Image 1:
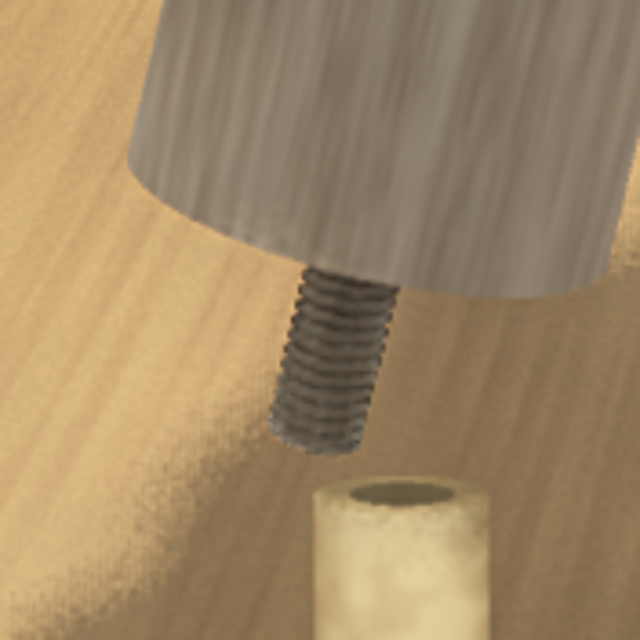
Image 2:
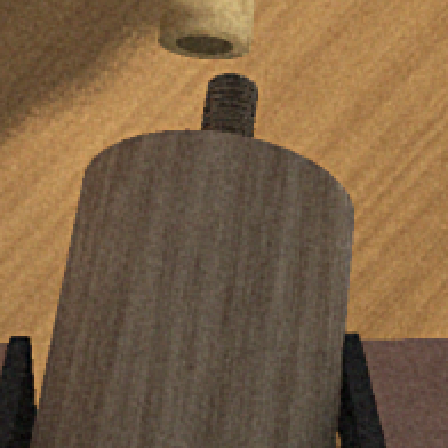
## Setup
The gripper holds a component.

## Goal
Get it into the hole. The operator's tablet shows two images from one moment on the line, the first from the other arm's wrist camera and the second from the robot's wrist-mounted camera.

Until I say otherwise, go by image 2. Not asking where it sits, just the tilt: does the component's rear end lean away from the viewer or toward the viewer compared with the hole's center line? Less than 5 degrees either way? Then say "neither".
Toward

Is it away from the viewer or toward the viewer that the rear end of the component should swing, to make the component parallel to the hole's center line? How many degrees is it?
Away, 18 degrees
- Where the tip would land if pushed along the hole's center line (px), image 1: (313,489)
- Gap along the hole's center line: 3 mm

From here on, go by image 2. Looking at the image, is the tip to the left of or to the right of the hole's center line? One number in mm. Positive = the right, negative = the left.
4

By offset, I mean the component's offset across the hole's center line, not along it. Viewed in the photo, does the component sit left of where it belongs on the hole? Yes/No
No
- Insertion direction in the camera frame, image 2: [0.09, -0.93, 0.37]
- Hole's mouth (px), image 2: (204,45)
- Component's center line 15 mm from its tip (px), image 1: (369,202)

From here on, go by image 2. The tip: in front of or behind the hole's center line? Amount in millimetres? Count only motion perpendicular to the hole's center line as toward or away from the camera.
Behind, 4 mm

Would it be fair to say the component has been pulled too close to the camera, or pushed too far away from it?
pushed
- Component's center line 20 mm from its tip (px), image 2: (210,248)
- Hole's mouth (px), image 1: (402,494)

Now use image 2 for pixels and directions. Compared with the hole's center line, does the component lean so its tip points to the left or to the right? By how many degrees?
Right, 3 degrees

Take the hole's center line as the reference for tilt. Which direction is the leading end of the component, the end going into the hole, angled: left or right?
right
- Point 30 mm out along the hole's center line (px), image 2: (179,325)
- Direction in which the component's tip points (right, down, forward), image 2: [0.14, -0.76, 0.64]
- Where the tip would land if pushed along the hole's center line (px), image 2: (235,59)
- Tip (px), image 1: (313,434)
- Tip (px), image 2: (233,87)

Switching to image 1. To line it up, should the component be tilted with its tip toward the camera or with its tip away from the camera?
Tilt it 13° with its tip toward the camera.

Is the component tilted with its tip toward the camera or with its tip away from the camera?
It's tilted 13° with its tip away from the camera.
